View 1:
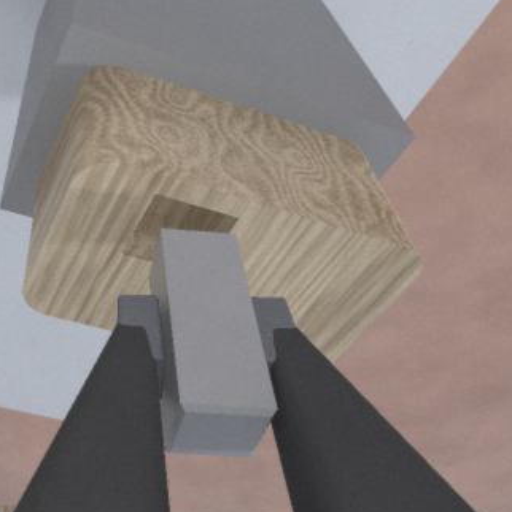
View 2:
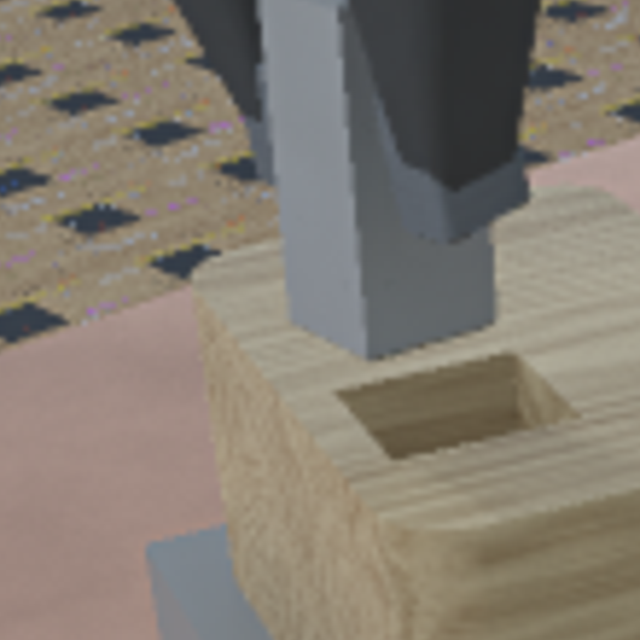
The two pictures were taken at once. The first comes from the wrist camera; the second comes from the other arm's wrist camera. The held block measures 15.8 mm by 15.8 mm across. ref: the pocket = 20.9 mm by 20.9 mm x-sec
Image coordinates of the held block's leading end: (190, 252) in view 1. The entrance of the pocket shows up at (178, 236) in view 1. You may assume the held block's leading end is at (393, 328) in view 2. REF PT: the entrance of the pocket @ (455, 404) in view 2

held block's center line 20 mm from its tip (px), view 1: (203, 337)
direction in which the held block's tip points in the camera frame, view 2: [0.04, 0.85, 0.52]
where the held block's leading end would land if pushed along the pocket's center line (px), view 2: (403, 420)
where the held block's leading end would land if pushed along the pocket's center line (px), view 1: (185, 217)

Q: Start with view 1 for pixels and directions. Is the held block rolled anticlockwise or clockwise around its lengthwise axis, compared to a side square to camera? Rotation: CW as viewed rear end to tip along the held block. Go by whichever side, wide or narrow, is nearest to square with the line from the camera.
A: clockwise

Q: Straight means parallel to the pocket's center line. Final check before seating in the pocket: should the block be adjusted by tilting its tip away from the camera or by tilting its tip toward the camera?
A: It should be adjusted by tilting its tip 2° away from the camera.

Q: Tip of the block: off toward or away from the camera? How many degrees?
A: Toward, 2°

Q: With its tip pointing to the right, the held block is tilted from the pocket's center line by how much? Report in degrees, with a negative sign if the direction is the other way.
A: 0

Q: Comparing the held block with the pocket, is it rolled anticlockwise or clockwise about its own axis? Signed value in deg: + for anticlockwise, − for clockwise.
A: +14

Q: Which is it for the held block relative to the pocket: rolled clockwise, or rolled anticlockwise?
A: anticlockwise

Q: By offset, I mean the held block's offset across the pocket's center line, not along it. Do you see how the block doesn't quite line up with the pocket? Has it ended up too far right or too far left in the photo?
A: It's ended up too far right.

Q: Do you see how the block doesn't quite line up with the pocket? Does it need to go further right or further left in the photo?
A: It needs to go further left.

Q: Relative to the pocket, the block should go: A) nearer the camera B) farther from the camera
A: B

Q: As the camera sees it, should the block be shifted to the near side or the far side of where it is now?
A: the far side

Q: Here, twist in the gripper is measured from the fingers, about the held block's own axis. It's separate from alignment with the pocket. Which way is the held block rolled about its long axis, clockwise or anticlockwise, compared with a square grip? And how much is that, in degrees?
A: 6° clockwise
